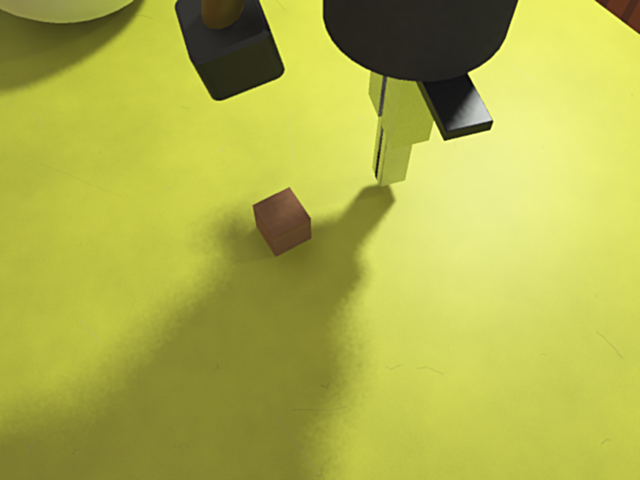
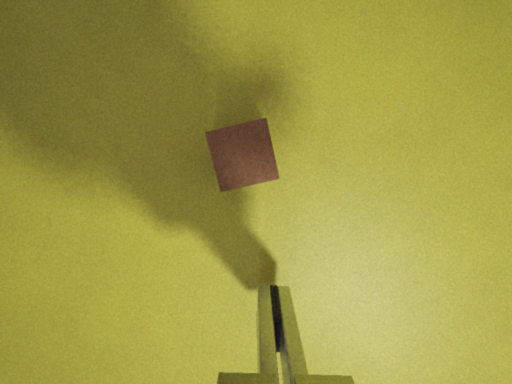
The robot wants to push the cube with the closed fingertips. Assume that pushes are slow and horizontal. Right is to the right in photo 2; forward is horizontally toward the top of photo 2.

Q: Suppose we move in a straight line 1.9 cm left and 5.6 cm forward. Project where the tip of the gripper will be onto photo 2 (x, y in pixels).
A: (227, 178)

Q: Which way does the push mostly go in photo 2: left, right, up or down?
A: up

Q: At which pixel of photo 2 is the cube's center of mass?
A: (244, 153)

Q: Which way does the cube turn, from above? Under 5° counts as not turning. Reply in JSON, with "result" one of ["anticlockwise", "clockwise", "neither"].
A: {"result": "clockwise"}

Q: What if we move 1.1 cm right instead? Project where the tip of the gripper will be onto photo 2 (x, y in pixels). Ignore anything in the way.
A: (297, 300)
